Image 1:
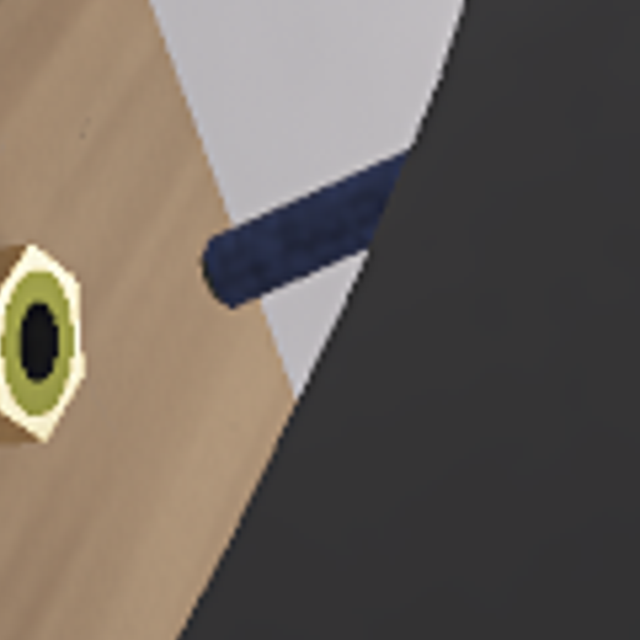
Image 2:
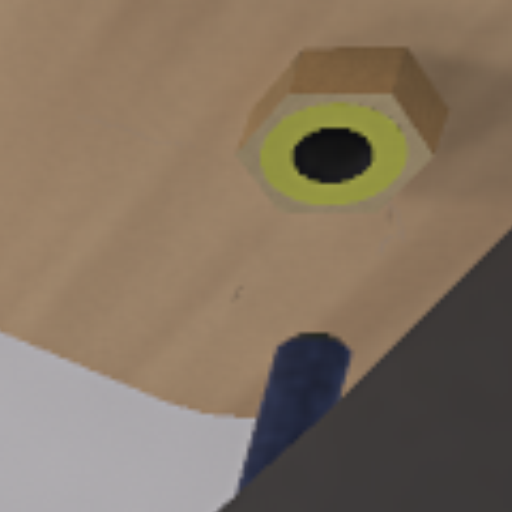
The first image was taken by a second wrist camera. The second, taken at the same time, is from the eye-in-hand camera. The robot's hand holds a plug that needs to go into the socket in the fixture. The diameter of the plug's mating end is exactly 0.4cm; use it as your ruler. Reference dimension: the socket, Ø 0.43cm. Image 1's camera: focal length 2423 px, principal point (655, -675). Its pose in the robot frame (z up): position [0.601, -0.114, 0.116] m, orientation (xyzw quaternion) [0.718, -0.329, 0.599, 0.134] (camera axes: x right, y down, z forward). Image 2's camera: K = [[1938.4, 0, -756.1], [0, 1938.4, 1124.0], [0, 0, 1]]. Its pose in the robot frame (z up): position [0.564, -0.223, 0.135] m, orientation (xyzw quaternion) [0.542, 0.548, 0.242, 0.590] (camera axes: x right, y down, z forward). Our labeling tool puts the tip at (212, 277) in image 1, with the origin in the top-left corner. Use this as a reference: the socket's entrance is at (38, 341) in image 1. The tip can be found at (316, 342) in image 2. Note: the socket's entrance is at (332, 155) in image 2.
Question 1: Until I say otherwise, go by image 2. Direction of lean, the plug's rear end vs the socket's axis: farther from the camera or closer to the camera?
Farther
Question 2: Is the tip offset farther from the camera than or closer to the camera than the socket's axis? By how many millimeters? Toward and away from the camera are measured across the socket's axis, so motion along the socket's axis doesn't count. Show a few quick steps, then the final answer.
Image 2: tip at (316, 342), socket at (332, 155)
Image 1: tip at (212, 277), socket at (38, 341)
Let g be the gap along the axis, d the offset away from image 2's camera, and s the offset to the right in image 2
s ≈ 2.5 mm
In image 2 it looks 9.4 mm out along the axis: 0.73 g + 0.68 d - 0.01 s = 9.4
In image 1 it looks -2.3 mm across the axis (down is positive): -0.85 d - 0.53 s = -2.3
Solving: g = 11.8 mm, d = 1.1 mm
Answer: Farther, 1.1 mm
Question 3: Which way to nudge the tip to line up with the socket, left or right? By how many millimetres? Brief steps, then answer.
Tip at (316, 342), socket at (332, 155)
Gap along the axis ≈ 11.8 mm
Pushed straight in, it lands at (372, 175)
Its miss has a component of 45.8 px right
Scale that way ≈ 18.71 px/mm
Offset = 45.8 / 18.71 = 2.4 mm
Answer: Left, 2.4 mm
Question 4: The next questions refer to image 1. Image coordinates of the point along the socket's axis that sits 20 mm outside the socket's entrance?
(363, 305)
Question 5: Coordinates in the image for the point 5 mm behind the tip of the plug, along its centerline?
(294, 240)
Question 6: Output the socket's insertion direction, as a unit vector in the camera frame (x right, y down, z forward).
[-0.95, 0.20, 0.25]
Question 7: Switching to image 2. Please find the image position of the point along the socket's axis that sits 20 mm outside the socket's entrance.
(233, 442)
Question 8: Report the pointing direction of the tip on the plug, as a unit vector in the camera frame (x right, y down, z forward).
[0.24, -0.97, -0.08]
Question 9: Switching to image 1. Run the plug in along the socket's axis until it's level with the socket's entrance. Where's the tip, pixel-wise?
(23, 299)
